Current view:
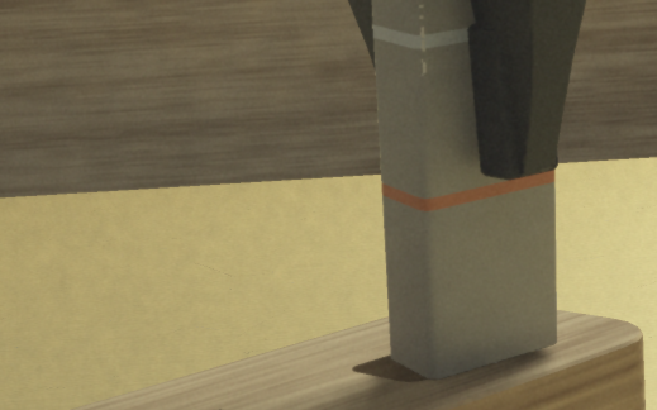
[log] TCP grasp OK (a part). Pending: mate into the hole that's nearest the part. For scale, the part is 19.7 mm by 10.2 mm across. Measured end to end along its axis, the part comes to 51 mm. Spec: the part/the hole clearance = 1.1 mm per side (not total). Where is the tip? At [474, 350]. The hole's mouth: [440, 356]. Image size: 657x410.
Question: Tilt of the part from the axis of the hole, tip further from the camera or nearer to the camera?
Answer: Further
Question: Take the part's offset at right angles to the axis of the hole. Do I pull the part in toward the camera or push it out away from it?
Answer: Push it out away from the camera, 2.7 mm.
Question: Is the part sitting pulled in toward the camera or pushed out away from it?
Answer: Pulled in toward the camera, 2.7 mm.
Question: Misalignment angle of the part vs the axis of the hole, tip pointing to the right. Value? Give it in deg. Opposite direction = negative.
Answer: -1.4
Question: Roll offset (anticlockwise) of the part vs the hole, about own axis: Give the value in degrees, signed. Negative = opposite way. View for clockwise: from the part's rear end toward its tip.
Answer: -11.7
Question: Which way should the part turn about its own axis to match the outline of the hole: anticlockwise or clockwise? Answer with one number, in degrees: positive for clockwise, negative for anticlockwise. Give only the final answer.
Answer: -11.7
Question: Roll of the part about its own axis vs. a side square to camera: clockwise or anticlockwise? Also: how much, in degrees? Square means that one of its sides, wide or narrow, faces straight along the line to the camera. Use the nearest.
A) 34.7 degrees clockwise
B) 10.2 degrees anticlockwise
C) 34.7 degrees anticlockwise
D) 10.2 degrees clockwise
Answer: C
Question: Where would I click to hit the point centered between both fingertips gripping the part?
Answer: [475, 164]
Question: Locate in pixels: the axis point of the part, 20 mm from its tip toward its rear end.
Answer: [469, 197]
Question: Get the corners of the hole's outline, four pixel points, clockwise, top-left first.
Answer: [343, 369], [464, 331], [534, 343], [413, 384]
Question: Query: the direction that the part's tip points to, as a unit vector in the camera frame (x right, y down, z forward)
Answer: [0.03, 0.92, 0.39]
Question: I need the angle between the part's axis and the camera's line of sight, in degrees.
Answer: 68.1 degrees
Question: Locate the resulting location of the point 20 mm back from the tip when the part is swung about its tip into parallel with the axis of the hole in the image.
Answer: [465, 193]
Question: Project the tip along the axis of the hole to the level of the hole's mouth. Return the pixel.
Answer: [475, 359]
